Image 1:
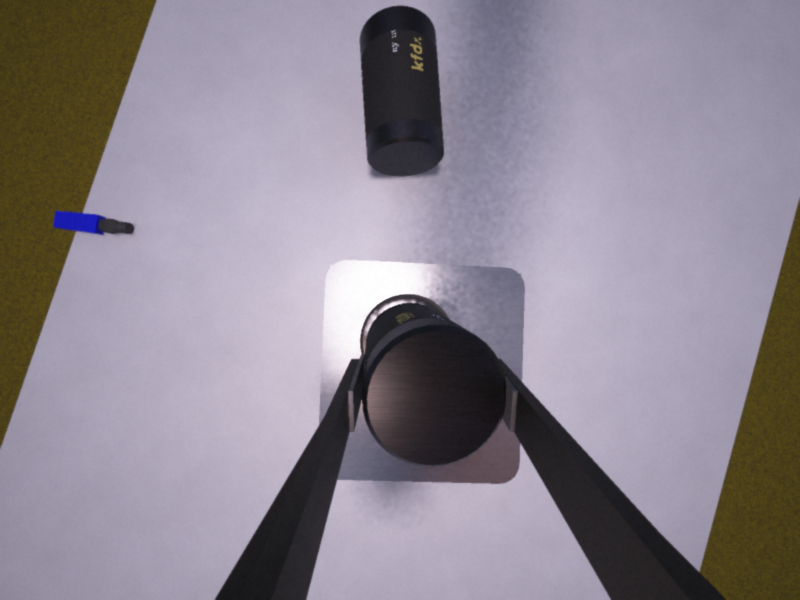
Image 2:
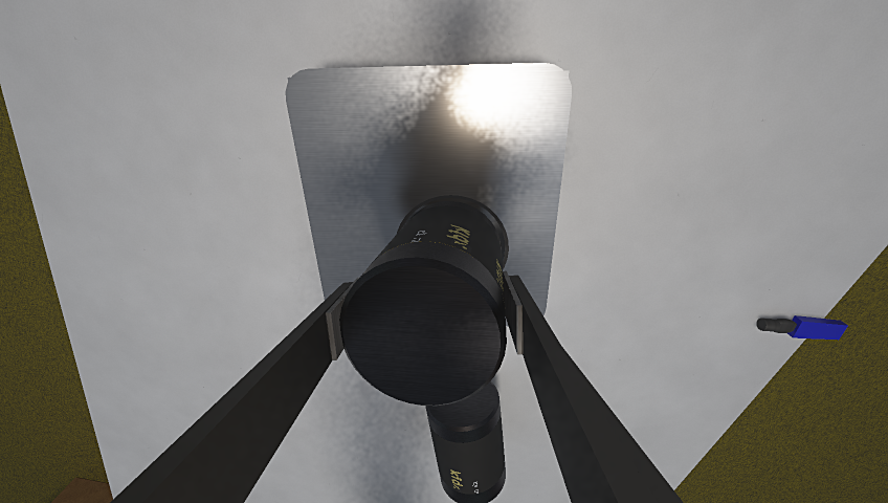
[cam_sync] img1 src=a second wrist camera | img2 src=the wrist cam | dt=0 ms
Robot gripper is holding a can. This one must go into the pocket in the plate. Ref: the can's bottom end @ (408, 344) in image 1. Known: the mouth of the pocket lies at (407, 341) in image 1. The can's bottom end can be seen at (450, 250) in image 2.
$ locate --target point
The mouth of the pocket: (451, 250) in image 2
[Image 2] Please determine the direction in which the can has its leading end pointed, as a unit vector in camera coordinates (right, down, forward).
[0.13, -0.33, 0.94]
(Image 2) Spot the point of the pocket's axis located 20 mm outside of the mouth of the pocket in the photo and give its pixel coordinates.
(450, 266)
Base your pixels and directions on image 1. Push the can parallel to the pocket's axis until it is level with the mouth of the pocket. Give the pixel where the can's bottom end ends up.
(407, 343)
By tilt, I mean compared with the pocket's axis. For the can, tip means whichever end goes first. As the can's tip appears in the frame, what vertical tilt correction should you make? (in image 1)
Tip tilted down
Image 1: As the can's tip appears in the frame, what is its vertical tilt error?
Tip tilted up
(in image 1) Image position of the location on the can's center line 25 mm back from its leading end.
(413, 354)
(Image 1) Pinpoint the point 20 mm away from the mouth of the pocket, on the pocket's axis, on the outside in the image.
(409, 344)
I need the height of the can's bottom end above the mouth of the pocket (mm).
4.4 mm
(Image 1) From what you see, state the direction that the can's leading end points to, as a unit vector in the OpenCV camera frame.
[-0.09, -0.10, 0.99]
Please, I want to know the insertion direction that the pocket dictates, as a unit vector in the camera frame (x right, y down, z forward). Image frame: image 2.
[0.05, -0.44, 0.90]
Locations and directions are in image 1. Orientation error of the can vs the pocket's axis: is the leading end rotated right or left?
Left
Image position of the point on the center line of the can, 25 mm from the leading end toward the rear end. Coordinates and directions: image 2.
(444, 266)
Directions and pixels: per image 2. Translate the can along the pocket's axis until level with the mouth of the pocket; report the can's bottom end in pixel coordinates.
(450, 247)
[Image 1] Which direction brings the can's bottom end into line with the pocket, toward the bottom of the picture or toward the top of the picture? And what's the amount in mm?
Up, 1.9 mm
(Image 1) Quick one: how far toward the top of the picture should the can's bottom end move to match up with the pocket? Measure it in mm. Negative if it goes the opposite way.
+1.9
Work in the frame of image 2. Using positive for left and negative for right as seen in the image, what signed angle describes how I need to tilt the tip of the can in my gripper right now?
5°
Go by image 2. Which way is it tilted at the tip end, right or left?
right
